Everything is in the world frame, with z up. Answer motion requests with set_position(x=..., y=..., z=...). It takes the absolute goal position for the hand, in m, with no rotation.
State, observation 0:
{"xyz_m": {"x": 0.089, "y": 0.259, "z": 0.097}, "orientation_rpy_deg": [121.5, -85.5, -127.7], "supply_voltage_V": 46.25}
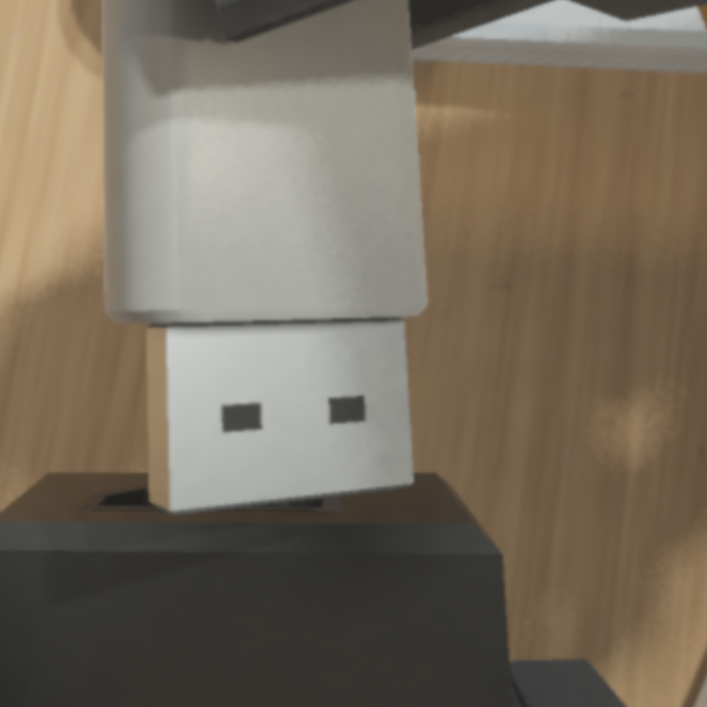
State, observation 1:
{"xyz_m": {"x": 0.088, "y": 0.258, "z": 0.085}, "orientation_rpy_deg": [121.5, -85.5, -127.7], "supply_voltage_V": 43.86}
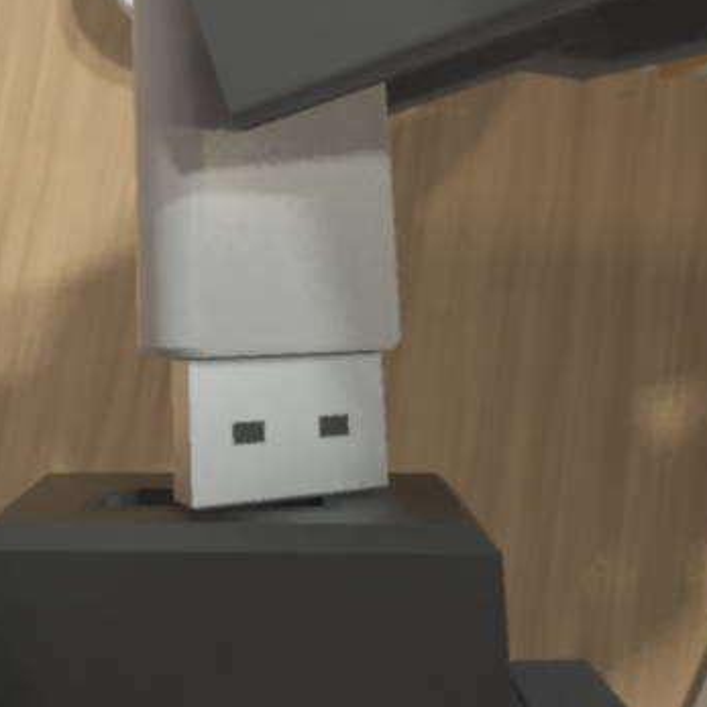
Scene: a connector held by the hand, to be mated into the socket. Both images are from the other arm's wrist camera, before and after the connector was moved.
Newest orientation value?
[121.5, -85.5, -127.7]
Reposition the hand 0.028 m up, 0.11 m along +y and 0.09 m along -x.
set_position(x=-0.002, y=0.368, z=0.113)
